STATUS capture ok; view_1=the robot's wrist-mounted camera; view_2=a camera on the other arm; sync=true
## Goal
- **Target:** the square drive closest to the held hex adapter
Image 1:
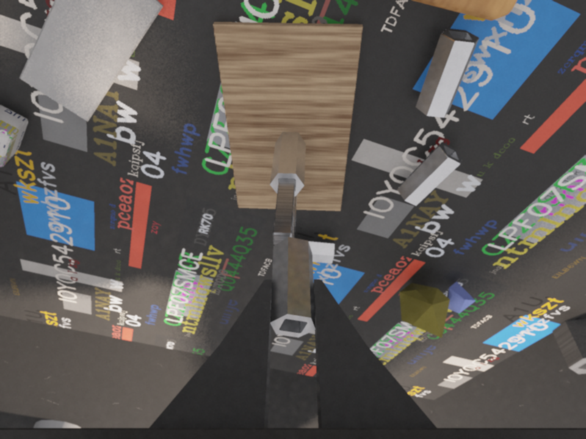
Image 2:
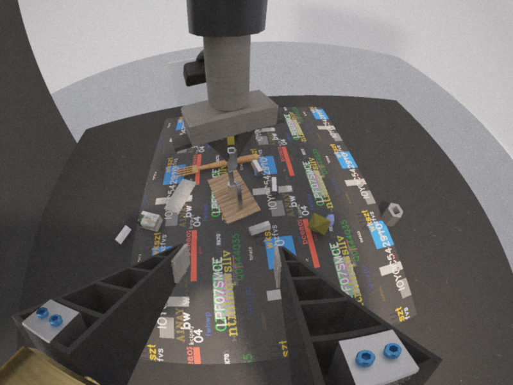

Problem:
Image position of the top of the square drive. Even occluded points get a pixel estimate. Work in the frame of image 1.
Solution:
(282, 240)
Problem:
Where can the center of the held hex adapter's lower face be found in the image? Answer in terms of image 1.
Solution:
(293, 249)
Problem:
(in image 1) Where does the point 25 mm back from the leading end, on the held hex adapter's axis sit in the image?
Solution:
(293, 315)
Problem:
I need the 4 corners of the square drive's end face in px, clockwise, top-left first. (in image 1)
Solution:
(274, 234), (290, 235), (290, 245), (274, 244)
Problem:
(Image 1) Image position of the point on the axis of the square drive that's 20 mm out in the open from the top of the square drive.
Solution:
(278, 289)
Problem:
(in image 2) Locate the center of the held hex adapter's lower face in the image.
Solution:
(232, 166)
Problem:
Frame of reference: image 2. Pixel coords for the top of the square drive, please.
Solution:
(230, 169)
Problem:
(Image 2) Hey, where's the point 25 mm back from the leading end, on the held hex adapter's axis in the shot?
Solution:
(231, 152)
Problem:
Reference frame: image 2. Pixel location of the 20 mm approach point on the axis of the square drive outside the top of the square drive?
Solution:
(228, 158)
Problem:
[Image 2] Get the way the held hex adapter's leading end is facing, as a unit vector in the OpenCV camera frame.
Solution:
[-0.04, 0.63, 0.78]
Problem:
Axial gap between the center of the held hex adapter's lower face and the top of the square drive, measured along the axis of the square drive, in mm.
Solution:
4.0 mm
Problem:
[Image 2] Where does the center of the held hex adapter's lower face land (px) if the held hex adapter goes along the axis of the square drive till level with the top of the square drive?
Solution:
(232, 168)
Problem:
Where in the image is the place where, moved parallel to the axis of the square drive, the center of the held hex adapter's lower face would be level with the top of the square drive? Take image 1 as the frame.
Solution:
(293, 240)
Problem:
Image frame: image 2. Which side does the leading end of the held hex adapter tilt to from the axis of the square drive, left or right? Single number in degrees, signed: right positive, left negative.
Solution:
-3
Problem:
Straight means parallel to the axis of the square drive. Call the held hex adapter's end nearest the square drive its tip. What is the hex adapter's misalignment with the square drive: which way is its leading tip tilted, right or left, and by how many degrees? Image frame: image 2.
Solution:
Left, 3 degrees
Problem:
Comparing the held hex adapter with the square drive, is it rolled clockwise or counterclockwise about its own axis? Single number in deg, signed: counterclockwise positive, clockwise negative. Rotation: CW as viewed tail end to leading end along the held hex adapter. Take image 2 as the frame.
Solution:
-17
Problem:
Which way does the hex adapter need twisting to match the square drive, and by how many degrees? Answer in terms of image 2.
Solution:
Counterclockwise, 17°
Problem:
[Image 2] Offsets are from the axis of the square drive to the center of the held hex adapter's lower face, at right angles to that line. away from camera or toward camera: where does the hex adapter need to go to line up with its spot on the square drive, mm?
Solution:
toward camera, 1.2 mm
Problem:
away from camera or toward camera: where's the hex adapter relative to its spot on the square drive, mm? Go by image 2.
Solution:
away from camera, 1.2 mm
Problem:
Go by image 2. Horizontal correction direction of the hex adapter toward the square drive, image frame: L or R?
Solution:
L
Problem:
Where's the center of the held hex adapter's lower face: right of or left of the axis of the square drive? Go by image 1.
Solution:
right
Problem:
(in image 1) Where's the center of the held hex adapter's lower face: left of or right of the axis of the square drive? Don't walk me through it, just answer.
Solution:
right
